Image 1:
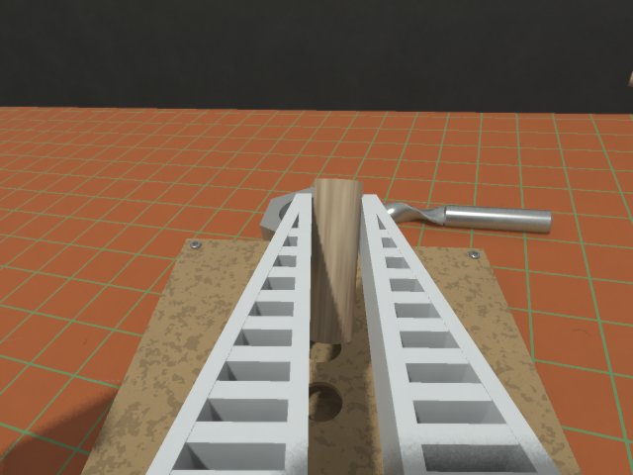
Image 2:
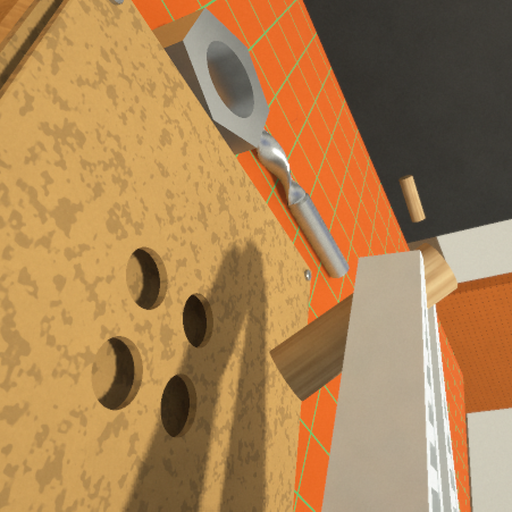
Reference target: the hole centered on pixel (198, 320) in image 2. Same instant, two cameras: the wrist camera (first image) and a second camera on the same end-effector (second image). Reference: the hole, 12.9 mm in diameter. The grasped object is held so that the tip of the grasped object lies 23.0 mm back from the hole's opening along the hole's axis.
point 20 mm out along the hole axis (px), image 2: (277, 310)
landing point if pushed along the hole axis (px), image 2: (188, 386)
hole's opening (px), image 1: (321, 345)
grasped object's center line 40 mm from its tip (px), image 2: (435, 269)

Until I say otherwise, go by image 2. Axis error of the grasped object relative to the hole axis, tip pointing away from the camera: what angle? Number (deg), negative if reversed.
-17

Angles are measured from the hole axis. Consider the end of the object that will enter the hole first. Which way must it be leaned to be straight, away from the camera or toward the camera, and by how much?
Away from the camera, 17°
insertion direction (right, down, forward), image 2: [-0.97, 0.15, 0.18]

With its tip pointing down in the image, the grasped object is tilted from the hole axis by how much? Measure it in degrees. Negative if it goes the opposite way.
29

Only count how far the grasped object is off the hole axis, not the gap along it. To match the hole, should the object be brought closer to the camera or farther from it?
Farther

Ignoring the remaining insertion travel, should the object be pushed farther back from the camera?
Yes.
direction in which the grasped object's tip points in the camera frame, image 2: [-0.81, 0.55, -0.20]
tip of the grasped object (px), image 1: (328, 336)
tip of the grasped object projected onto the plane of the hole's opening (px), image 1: (325, 387)
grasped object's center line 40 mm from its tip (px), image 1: (338, 185)
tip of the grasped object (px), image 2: (286, 375)
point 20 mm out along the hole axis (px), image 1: (323, 302)
